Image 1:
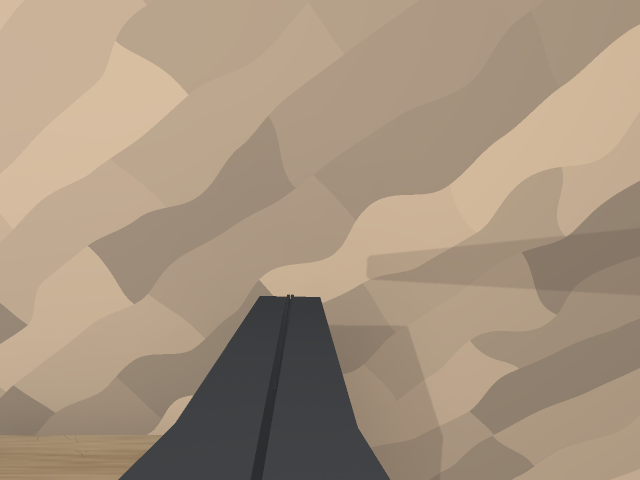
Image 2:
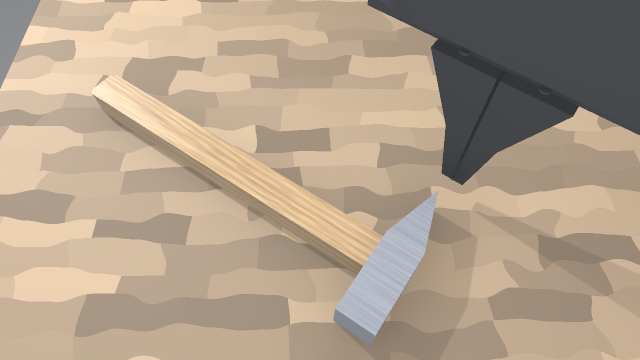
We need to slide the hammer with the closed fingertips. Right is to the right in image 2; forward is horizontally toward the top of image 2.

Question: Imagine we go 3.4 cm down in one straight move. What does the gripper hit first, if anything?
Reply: The table
